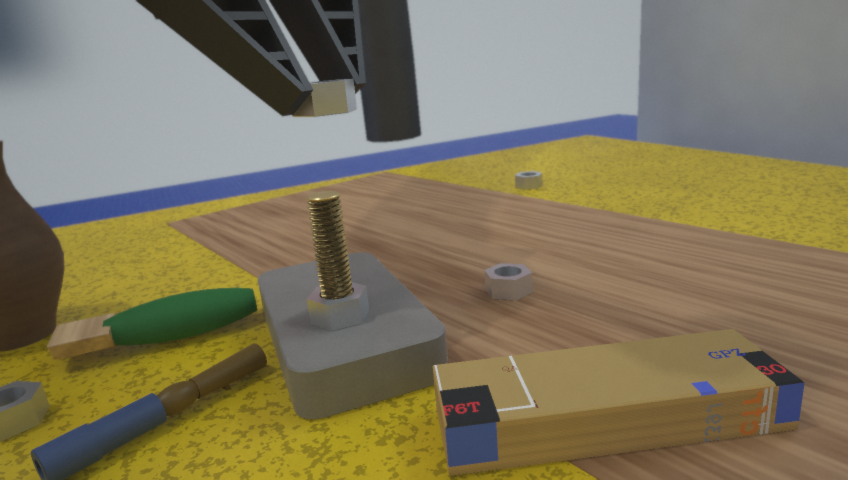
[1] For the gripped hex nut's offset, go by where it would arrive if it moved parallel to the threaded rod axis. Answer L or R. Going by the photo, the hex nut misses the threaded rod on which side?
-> R

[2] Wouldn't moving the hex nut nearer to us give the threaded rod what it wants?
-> Yes

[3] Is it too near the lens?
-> No

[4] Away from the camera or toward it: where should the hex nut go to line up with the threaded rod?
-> Toward it
